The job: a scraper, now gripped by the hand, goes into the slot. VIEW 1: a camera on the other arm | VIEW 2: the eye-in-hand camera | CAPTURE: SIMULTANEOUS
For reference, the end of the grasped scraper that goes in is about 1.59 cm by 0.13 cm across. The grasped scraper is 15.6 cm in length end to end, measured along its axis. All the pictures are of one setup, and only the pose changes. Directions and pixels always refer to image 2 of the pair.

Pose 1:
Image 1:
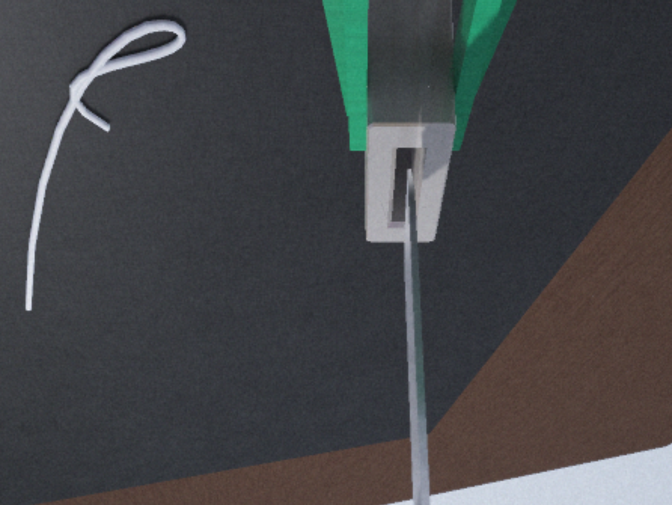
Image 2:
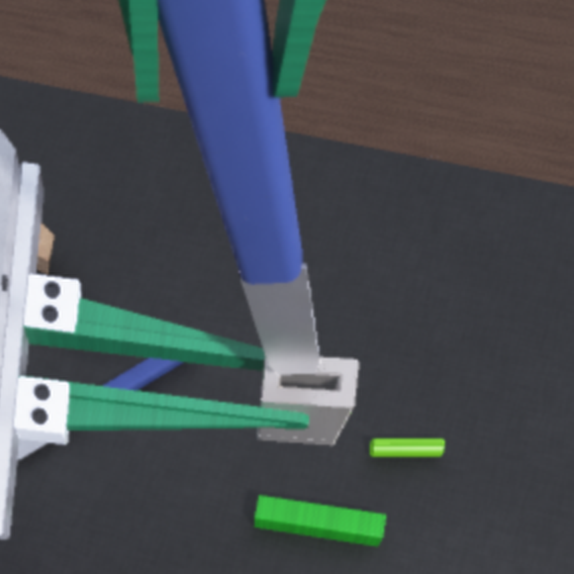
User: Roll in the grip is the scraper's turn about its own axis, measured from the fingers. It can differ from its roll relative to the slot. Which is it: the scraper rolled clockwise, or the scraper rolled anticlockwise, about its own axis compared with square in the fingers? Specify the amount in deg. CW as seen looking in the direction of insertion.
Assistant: Clockwise, 6°
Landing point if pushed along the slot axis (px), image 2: (295, 379)
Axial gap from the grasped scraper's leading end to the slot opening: 5.5 mm

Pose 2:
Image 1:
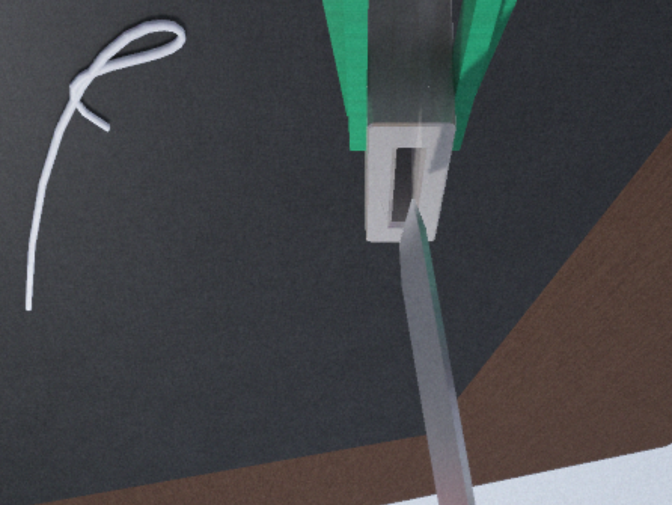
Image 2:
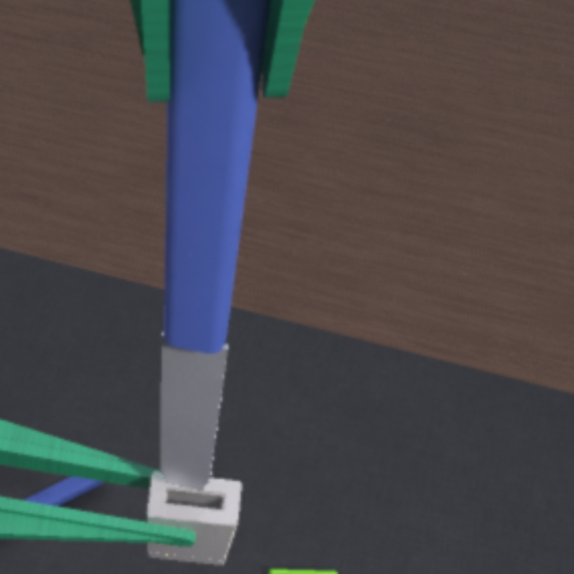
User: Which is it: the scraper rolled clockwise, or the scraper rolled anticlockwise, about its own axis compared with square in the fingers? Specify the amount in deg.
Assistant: Clockwise, 15°
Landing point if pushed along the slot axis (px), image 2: (183, 497)
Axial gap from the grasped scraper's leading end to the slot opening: 10.3 mm
